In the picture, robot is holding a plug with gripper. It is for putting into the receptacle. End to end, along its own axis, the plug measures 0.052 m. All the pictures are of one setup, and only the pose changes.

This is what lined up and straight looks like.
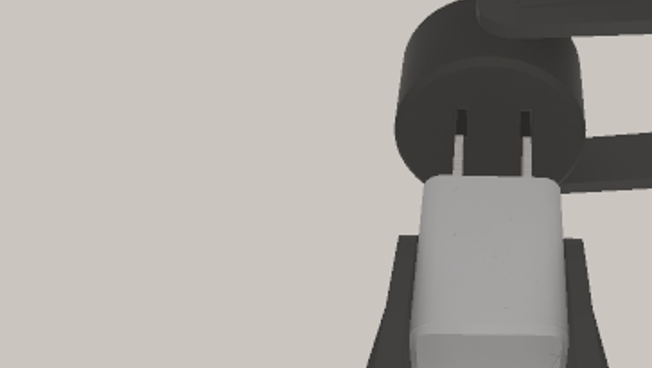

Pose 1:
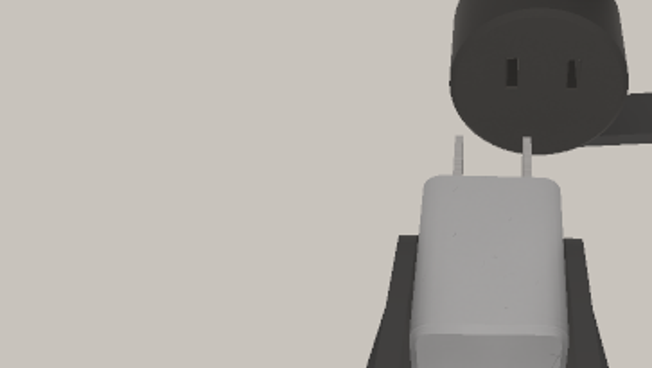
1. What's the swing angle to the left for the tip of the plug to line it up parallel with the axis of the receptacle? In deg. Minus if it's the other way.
0.0
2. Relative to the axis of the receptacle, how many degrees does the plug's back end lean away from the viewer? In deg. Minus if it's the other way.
0.0
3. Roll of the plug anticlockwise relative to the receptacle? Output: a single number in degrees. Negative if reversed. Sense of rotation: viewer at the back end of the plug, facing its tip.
0.0
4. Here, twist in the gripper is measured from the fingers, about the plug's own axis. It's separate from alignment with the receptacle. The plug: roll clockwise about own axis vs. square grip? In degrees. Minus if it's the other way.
0.0
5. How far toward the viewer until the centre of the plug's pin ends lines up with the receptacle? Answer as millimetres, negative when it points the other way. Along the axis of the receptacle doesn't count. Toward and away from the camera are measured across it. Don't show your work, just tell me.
-0.2
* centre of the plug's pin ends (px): [493, 148]
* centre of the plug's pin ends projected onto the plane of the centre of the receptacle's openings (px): [494, 73]
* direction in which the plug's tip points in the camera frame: [-0.04, -0.72, 0.69]

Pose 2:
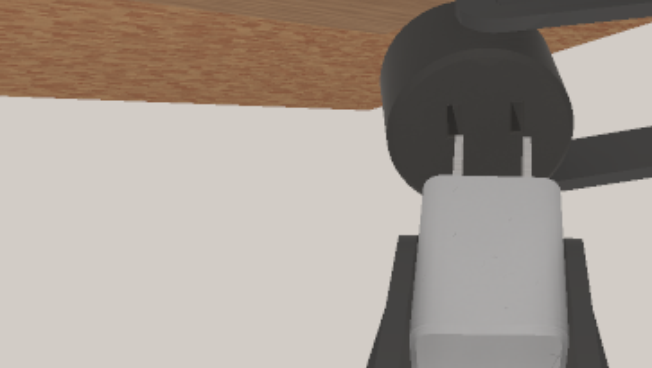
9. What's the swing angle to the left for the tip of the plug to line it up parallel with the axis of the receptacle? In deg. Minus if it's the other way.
10.4
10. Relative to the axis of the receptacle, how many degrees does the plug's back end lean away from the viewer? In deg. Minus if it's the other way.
4.4
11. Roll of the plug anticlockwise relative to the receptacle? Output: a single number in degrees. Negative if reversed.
0.0
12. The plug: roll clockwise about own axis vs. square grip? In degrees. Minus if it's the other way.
0.0
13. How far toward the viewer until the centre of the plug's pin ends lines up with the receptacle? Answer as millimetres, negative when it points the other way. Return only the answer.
0.0
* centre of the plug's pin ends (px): [493, 148]
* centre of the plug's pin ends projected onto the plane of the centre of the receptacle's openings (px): [485, 119]
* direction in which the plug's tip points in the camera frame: [-0.04, -0.72, 0.69]

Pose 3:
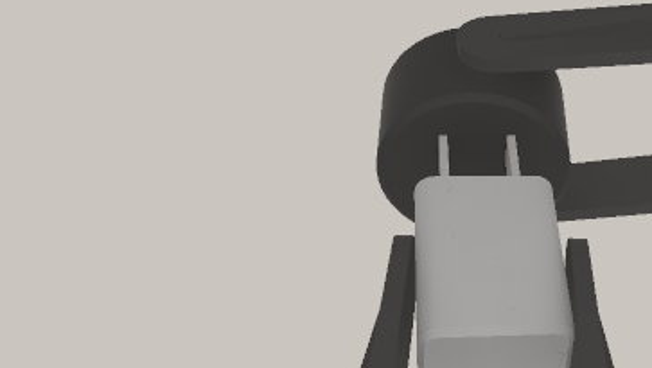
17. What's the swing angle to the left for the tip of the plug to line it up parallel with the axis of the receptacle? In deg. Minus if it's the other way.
-2.6
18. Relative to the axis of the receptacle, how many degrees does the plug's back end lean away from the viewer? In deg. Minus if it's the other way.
0.4
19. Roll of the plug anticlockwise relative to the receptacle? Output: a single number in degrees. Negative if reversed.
-1.7
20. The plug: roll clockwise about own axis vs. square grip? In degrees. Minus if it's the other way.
1.7
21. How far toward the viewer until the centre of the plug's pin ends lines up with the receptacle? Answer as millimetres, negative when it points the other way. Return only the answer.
-3.6
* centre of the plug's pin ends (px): [476, 146]
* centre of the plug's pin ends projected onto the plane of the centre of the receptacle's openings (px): [476, 145]
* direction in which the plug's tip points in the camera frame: [-0.11, -0.73, 0.67]

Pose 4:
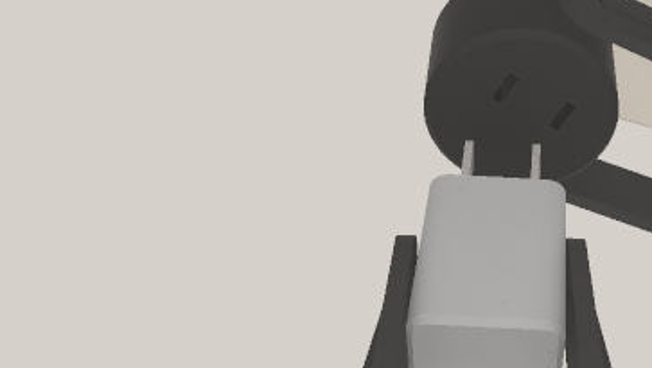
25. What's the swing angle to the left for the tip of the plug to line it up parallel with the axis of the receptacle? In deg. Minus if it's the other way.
1.7
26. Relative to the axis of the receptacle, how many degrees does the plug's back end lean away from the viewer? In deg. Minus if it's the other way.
-1.9
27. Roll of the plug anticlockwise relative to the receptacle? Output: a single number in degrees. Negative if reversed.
27.9
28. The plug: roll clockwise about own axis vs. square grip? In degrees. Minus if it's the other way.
0.1
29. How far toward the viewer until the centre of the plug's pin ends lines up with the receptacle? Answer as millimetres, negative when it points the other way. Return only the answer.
6.9
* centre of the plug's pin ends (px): [502, 154]
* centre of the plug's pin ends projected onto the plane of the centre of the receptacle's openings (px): [503, 131]
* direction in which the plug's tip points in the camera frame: [0.01, -0.69, 0.73]

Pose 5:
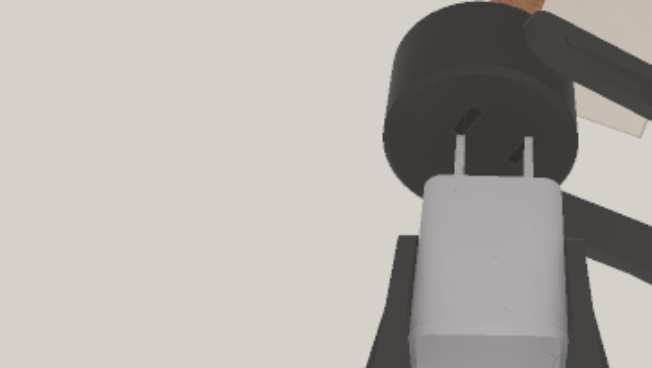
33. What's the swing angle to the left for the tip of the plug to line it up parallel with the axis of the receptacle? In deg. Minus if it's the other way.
0.4
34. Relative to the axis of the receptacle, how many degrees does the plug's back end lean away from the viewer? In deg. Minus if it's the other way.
0.3
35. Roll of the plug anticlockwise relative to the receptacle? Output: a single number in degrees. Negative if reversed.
33.3
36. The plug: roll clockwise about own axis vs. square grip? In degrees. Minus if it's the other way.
0.0
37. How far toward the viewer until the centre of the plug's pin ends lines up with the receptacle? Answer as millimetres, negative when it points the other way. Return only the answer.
0.0
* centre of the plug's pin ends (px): [494, 147]
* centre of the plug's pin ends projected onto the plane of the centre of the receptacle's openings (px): [494, 137]
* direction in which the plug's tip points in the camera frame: [-0.03, -0.73, 0.69]

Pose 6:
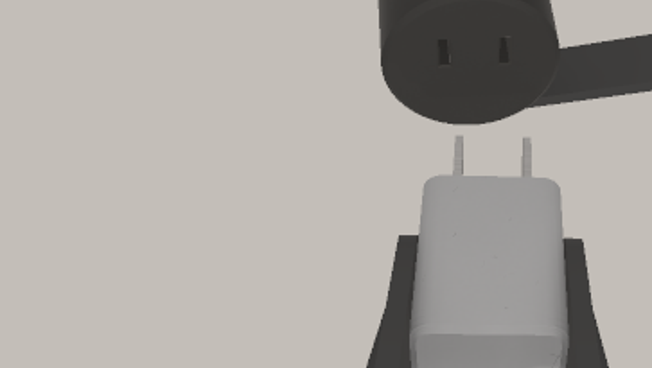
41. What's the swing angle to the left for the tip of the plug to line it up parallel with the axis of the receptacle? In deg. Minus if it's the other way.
5.6
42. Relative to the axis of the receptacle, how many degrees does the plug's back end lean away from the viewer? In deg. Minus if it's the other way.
-8.7
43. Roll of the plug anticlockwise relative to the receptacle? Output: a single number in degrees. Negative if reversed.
0.0
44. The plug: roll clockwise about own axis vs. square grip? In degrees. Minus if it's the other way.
0.0
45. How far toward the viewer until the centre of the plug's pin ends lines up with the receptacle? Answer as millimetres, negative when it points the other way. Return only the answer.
-1.5
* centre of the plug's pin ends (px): [493, 148]
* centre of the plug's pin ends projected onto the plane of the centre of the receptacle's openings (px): [479, 46]
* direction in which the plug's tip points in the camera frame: [-0.04, -0.72, 0.69]

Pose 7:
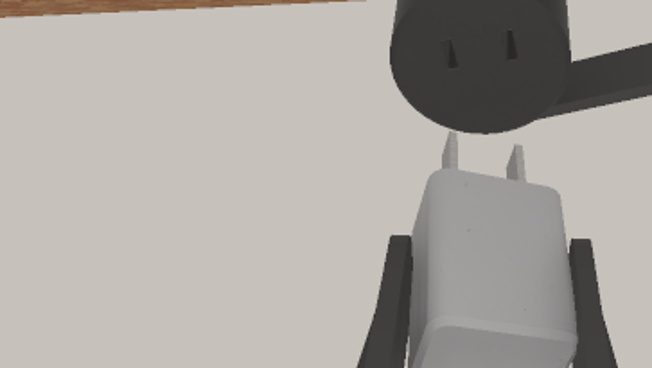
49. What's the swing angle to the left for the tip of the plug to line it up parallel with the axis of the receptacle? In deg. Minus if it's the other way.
-2.9
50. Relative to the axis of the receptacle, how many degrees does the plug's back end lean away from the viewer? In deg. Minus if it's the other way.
-0.9
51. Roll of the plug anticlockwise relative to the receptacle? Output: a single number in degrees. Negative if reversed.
-26.6
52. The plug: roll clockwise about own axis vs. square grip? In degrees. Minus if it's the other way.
14.5
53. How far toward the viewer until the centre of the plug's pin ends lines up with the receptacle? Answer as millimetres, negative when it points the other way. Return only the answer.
4.3
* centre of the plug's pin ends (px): [482, 149]
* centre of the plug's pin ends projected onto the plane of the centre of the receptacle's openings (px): [484, 68]
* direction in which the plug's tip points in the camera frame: [-0.09, -0.72, 0.69]
